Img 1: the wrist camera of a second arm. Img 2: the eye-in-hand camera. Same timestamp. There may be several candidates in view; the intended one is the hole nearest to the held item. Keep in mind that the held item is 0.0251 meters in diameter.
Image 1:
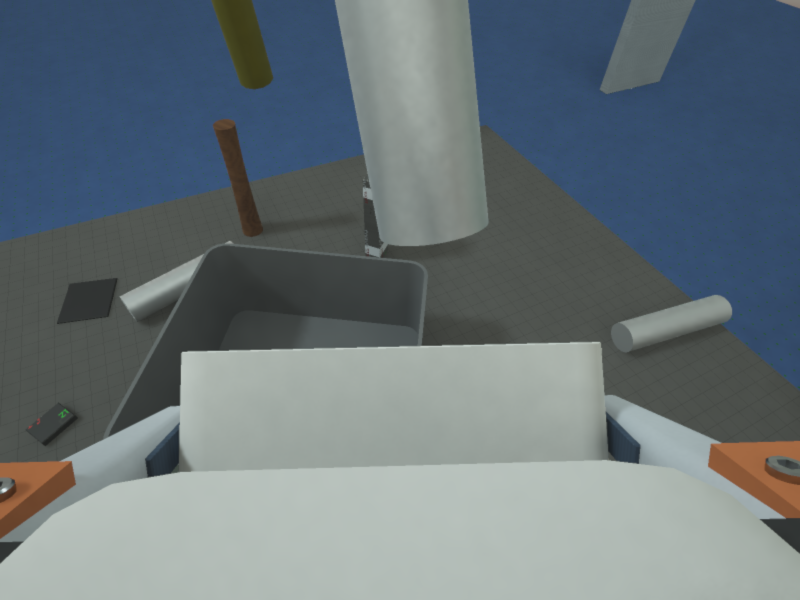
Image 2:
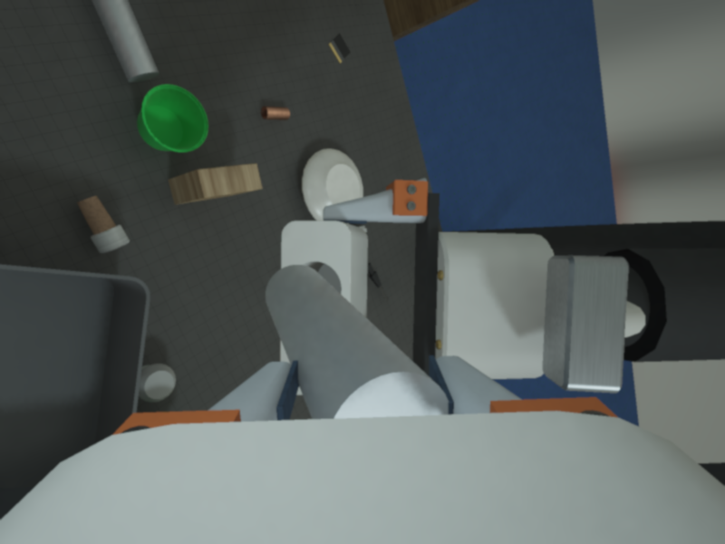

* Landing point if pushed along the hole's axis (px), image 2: (314, 288)
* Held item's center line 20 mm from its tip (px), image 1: (420, 137)
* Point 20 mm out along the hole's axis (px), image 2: (301, 292)
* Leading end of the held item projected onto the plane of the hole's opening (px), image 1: (437, 346)
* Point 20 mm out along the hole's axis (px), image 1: (434, 258)
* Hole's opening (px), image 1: (437, 346)
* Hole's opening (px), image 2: (314, 288)
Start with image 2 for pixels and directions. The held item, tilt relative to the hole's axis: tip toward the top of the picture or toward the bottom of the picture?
Up
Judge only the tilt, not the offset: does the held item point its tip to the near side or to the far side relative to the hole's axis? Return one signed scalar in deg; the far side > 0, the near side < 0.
25
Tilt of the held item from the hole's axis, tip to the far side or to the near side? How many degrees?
25 degrees to the far side
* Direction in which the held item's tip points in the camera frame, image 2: [-0.32, -0.21, 0.92]
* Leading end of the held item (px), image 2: (296, 294)
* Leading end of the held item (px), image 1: (433, 228)
